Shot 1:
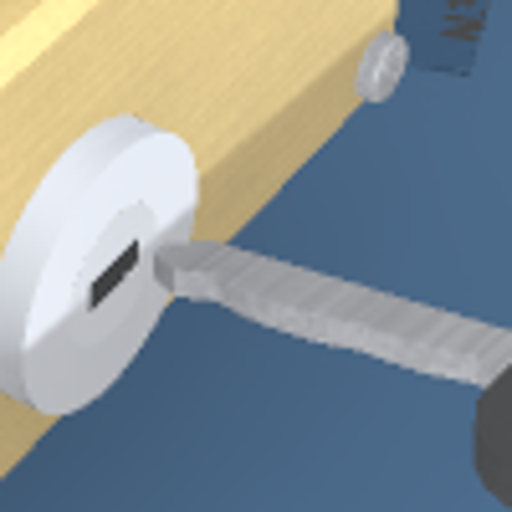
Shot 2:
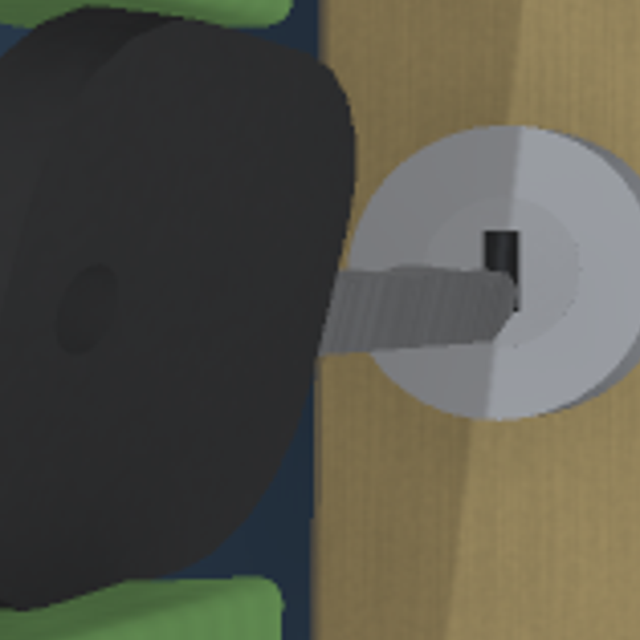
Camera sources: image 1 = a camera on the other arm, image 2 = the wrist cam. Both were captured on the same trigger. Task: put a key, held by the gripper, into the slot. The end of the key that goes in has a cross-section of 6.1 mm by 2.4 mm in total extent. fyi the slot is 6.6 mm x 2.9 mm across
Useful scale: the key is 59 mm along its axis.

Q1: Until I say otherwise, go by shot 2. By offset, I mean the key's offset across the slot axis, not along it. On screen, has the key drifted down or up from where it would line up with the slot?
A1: Down
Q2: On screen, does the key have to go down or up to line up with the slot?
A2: Up
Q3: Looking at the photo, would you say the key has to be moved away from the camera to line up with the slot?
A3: Yes
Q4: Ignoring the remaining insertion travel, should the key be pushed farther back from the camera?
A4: Yes.
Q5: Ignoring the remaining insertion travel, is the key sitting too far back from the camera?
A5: No.
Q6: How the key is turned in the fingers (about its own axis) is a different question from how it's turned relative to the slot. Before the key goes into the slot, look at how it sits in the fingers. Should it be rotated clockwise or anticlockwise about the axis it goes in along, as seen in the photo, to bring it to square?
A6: It should be rotated anticlockwise.
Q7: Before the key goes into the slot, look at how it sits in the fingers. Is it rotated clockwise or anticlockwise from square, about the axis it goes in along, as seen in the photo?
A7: It's rotated clockwise from square.
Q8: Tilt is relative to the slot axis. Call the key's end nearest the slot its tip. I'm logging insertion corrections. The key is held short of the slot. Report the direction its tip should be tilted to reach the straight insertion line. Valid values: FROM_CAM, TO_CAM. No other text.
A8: TO_CAM
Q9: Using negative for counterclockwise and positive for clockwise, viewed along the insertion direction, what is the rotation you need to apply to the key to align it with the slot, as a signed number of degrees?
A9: -11°
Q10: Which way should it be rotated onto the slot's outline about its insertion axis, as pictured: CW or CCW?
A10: CCW
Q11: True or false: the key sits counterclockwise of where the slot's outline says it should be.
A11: False.
